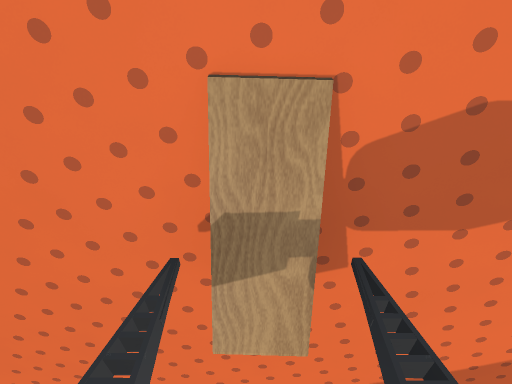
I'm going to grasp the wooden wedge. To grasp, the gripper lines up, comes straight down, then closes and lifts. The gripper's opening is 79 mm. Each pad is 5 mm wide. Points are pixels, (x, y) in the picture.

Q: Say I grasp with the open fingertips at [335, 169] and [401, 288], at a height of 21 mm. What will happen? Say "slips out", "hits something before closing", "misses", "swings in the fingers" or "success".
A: misses
